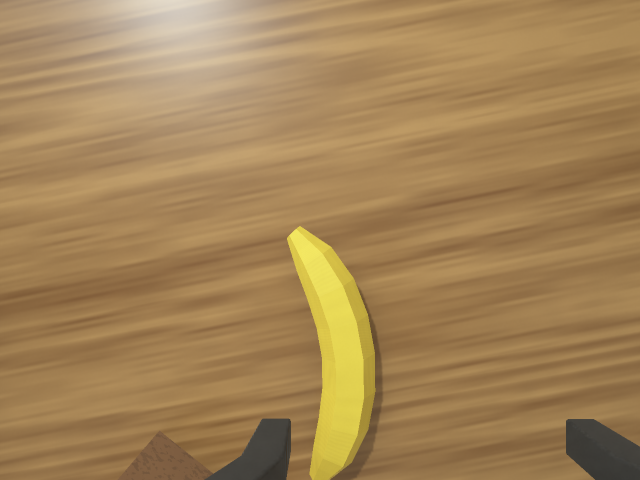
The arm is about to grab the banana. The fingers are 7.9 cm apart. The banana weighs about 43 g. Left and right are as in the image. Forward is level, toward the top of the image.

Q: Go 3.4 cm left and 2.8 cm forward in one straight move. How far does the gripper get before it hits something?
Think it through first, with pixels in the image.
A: Path of the gripper's tip: (427, 436) to (310, 339)
Height above the table: 11.2 cm to 11.2 cm
Nothing is in the way.
Answer: All the way
